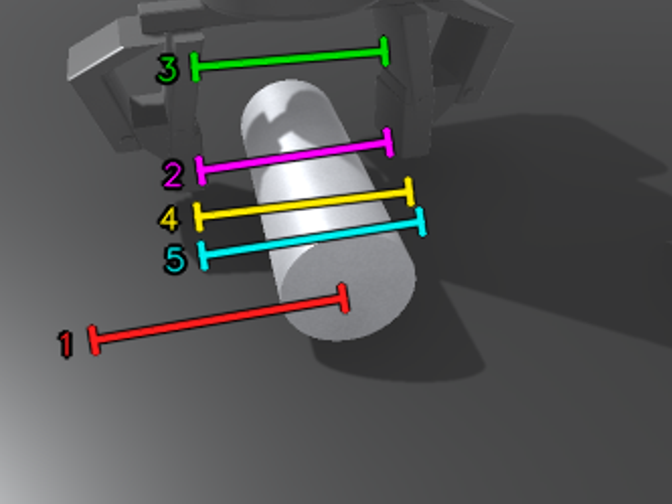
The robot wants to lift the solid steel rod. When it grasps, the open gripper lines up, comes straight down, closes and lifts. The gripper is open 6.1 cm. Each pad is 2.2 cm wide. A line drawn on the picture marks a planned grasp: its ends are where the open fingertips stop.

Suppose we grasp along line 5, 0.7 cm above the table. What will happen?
It's held firmly, and lifts cleanly.
